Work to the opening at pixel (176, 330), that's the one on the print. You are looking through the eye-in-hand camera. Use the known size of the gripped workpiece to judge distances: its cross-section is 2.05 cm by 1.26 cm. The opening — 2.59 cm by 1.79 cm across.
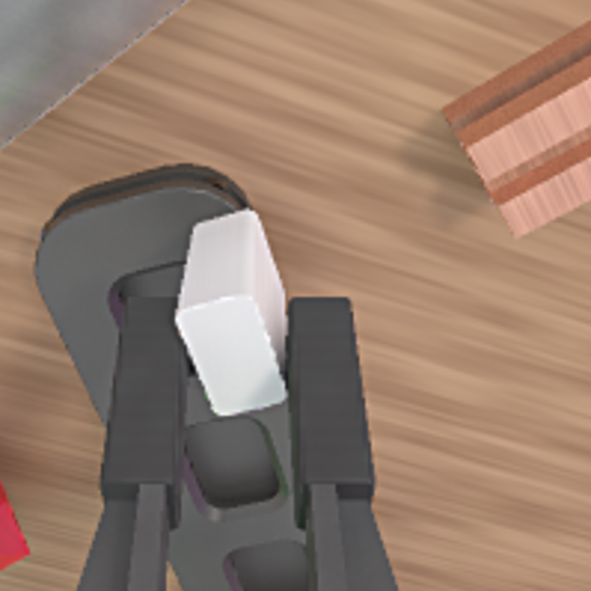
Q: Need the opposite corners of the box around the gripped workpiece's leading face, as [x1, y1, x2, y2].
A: [189, 206, 287, 318]

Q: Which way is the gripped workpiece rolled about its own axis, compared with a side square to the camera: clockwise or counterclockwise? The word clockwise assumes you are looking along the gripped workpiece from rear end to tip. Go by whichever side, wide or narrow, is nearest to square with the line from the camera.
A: counterclockwise

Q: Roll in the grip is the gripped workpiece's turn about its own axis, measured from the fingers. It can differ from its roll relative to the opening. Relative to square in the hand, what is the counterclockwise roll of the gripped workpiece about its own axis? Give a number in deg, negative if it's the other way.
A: 18.4

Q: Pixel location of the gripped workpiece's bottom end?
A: [239, 264]

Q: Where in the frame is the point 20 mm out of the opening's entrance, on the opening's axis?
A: [169, 393]

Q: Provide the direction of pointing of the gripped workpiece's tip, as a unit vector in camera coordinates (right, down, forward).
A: [0.03, -0.47, 0.88]

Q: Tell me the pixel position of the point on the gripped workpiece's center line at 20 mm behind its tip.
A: [236, 317]

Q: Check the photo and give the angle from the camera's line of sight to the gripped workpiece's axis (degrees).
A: 26.5 degrees

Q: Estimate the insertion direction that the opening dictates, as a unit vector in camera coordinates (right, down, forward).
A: [0.00, -0.51, 0.86]

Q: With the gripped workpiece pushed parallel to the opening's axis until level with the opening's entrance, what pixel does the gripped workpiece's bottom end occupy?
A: [239, 262]

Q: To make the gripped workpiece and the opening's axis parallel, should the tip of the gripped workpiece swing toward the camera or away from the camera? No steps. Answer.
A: toward

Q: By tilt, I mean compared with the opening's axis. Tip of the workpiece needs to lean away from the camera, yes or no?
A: No

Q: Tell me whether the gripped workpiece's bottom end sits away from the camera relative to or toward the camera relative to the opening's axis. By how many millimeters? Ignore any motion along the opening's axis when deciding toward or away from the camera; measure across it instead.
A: toward, 16 mm

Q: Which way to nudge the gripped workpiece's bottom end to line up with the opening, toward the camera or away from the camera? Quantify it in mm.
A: away, 16 mm
